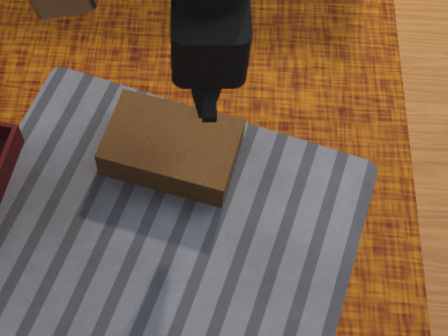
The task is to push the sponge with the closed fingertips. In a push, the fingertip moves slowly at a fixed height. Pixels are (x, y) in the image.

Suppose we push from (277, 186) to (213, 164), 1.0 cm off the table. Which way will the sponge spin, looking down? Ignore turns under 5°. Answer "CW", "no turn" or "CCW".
no turn
